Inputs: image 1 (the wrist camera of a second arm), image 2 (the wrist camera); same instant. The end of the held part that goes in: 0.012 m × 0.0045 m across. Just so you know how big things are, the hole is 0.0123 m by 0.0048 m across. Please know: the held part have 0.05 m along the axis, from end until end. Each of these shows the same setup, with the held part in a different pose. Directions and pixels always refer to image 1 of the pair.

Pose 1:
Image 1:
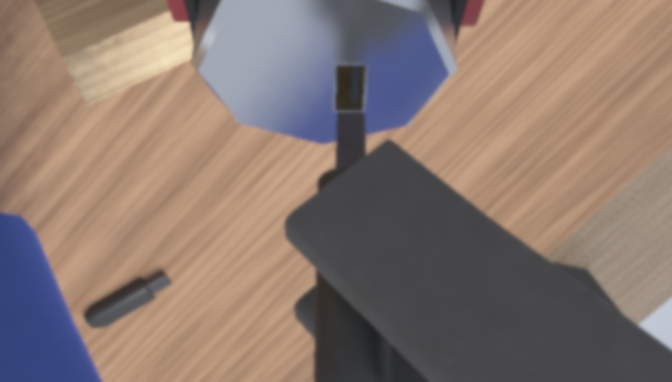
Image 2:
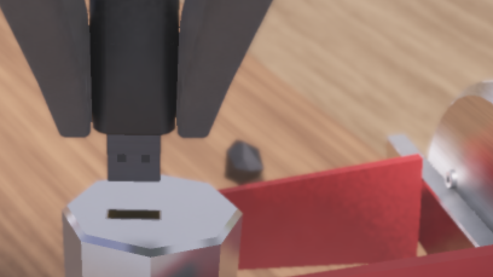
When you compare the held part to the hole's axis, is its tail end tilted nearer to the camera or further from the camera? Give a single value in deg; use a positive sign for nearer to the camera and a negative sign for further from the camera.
0
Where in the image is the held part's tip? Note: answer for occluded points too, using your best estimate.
(350,134)
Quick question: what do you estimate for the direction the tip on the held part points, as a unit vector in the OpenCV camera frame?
[0.01, -0.81, 0.58]

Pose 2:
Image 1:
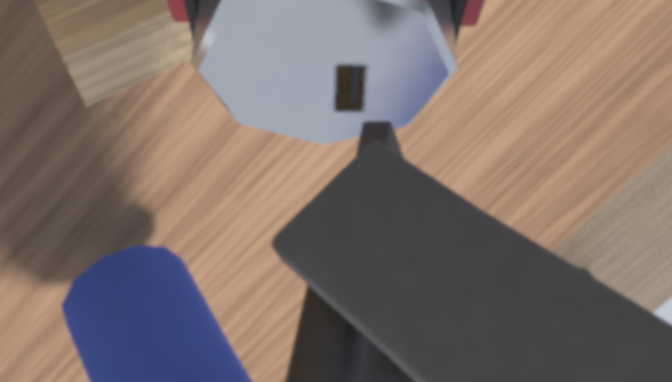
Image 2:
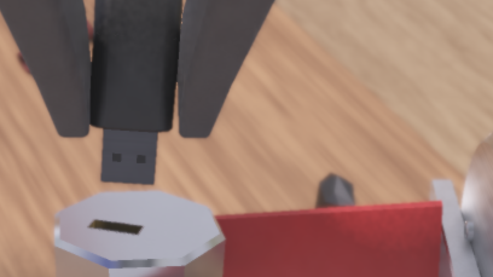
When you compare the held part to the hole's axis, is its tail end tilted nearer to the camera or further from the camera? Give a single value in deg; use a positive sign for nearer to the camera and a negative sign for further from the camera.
1
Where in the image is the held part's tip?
(385,144)
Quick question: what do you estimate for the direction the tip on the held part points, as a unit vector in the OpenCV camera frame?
[0.19, -0.80, 0.58]
